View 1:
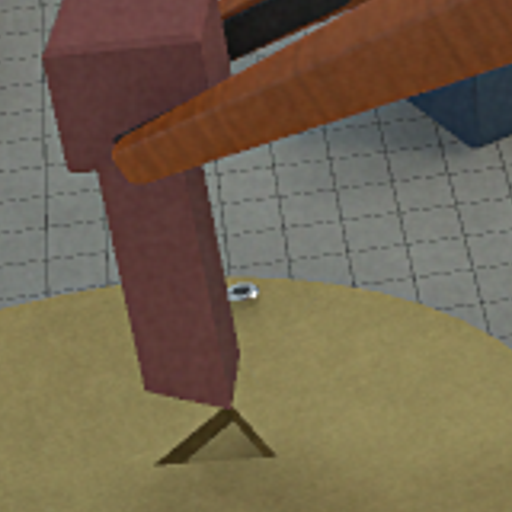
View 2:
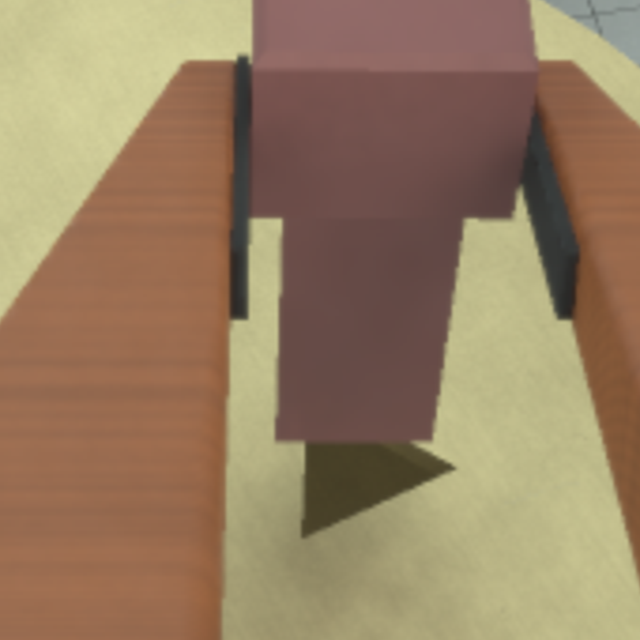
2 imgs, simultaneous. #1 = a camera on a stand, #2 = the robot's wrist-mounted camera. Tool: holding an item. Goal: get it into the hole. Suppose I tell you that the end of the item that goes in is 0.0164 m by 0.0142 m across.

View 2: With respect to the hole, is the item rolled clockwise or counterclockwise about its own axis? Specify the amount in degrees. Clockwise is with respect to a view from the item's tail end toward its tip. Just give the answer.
27° clockwise
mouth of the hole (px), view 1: (219, 441)
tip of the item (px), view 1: (206, 387)
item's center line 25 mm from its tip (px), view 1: (177, 248)
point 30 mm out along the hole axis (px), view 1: (186, 277)
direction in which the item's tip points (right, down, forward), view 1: [0.07, 0.86, 0.51]
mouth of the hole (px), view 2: (355, 462)
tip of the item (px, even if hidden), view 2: (352, 406)
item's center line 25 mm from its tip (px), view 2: (364, 261)
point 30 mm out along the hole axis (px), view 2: (370, 299)
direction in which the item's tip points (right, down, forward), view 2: [-0.01, 0.68, 0.74]
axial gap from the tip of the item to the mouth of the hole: 10.7 mm
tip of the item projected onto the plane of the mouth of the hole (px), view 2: (347, 460)
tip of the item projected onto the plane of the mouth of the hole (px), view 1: (217, 444)
